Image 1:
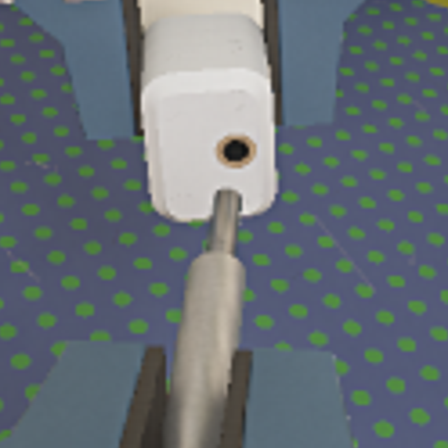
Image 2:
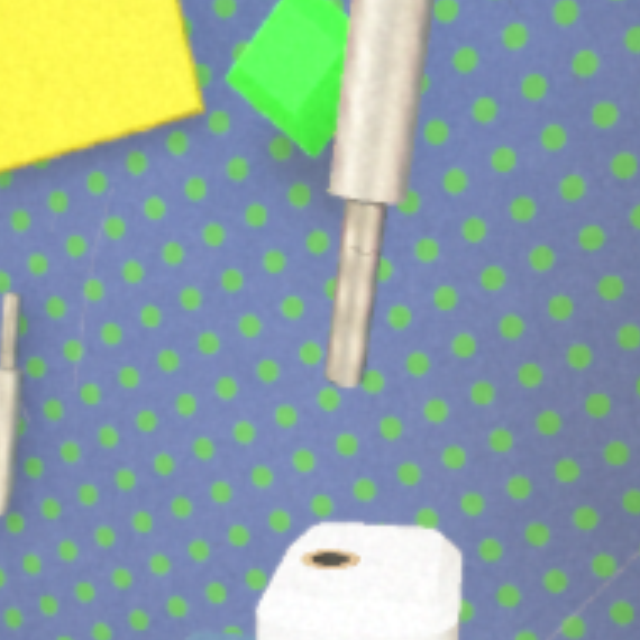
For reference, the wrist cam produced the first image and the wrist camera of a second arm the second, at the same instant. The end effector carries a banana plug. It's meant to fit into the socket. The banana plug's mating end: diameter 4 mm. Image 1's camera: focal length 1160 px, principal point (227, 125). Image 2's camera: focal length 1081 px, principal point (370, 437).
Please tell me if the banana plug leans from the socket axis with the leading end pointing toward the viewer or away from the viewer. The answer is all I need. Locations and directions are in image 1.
Away
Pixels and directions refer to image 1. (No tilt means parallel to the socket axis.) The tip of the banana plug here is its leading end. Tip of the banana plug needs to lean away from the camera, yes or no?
No
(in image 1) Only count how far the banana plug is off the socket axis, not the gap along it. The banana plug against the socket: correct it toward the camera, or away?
away
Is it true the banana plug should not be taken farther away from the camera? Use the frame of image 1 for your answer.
No
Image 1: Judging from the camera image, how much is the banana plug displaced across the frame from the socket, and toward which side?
1.7 mm toward the left
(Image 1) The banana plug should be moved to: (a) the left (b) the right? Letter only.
b
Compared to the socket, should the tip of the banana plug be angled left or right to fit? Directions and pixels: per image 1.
Left.
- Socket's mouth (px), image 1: (236, 151)
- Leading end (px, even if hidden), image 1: (228, 197)
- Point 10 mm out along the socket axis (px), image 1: (239, 188)
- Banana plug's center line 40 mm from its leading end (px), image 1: (200, 397)
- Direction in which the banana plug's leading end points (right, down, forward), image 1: [0.08, -0.49, 0.87]
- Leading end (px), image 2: (343, 383)
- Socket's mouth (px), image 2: (330, 559)
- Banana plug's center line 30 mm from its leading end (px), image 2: (385, 59)
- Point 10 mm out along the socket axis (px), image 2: (331, 469)
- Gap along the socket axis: 20.5 mm
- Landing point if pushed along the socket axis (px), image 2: (340, 581)
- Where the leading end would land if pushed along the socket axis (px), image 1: (221, 117)
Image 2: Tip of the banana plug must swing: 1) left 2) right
2
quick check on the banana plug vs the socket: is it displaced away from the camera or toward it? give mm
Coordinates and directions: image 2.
toward the camera, 6.6 mm
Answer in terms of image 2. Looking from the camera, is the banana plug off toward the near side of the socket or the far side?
Near side
